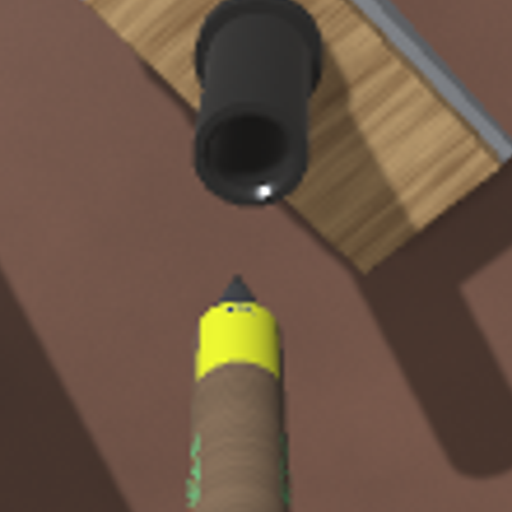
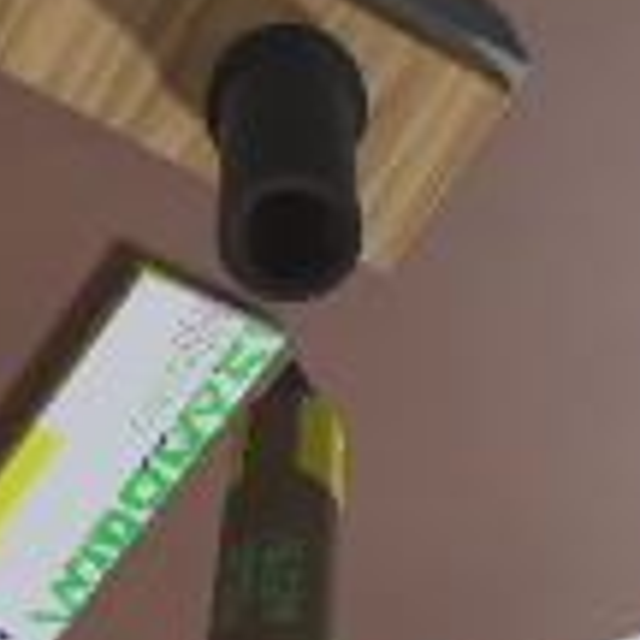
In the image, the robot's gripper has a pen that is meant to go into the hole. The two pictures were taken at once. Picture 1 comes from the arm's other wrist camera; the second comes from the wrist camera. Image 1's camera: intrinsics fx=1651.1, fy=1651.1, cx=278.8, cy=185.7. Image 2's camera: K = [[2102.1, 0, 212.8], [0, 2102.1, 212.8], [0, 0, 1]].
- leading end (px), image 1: (237, 279)
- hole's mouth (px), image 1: (250, 155)
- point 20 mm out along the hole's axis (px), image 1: (244, 226)
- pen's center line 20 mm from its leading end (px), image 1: (238, 375)
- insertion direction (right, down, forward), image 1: [0.02, -0.45, 0.90]
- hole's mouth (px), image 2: (289, 238)
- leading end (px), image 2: (293, 363)
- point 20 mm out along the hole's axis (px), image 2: (292, 332)
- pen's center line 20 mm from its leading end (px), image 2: (284, 484)
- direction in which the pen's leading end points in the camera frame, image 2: [0.07, -0.44, 0.89]
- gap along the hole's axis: 29 mm
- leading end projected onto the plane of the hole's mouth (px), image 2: (289, 220)
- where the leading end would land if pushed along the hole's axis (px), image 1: (246, 169)

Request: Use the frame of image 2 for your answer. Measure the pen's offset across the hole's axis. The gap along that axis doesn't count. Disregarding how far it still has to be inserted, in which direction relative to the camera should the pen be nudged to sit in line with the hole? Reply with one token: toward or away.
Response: away

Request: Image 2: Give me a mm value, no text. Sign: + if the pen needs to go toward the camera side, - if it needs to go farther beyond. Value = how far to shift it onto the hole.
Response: -2

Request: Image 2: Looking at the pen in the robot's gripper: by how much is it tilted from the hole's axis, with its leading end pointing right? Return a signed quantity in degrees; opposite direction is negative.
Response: 3
